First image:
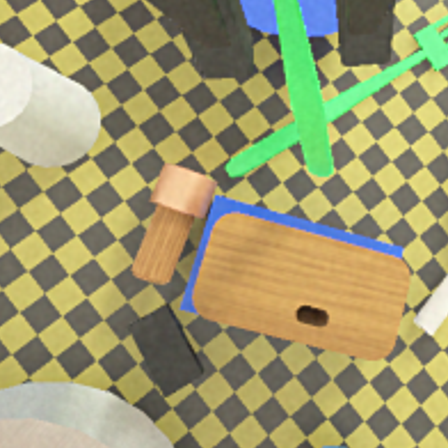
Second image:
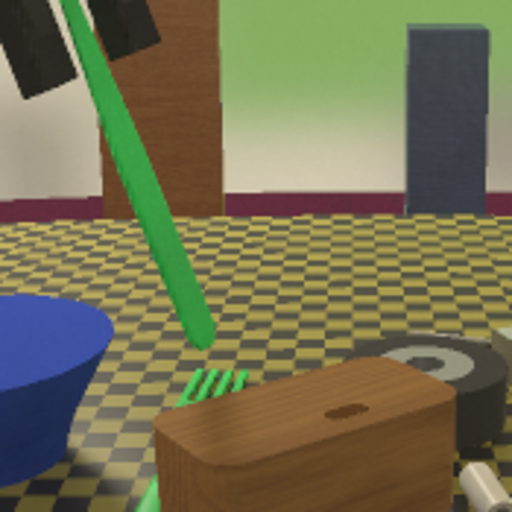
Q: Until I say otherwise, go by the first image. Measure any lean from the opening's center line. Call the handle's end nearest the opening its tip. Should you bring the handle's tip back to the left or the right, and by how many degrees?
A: The left, 11°

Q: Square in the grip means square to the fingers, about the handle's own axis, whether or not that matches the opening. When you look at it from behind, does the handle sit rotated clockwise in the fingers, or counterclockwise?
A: clockwise

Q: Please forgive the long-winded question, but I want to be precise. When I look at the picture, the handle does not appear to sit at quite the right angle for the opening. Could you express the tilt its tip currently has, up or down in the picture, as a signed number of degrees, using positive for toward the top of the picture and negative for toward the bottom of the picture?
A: -15°

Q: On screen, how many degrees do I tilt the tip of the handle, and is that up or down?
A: 15°, up

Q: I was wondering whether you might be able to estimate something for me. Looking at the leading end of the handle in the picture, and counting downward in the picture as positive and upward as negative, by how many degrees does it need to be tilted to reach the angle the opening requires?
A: -15°

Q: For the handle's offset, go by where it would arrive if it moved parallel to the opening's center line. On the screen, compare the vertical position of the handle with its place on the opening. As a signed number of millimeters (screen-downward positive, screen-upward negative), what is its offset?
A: -45 mm

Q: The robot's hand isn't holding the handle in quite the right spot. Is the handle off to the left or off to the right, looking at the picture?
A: It's off to the right.

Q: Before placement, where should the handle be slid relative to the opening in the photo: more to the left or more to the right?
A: It should be slid more to the left.
